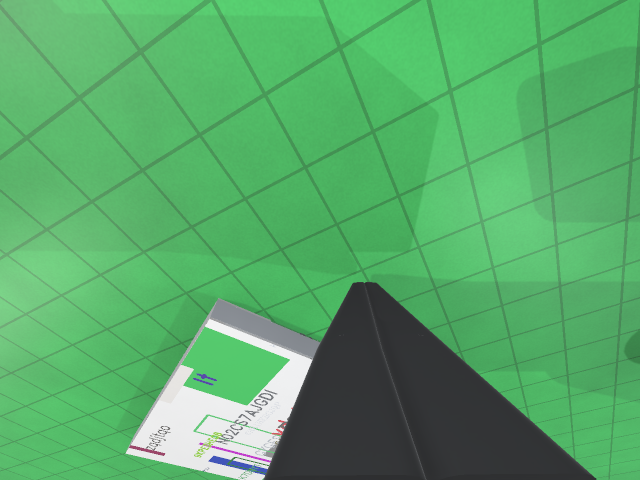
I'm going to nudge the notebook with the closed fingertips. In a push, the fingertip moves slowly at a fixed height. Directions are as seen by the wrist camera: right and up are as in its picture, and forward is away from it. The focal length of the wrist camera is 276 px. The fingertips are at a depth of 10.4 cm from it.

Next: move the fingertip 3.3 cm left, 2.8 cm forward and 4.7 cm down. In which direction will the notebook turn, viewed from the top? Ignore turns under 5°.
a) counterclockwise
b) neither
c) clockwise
b

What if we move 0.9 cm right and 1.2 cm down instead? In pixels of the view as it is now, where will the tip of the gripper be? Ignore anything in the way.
[386, 319]

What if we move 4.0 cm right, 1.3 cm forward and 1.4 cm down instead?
[452, 316]

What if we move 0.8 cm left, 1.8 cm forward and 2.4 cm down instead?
[339, 335]

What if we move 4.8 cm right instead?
[491, 287]

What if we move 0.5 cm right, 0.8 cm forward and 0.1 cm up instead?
[372, 281]
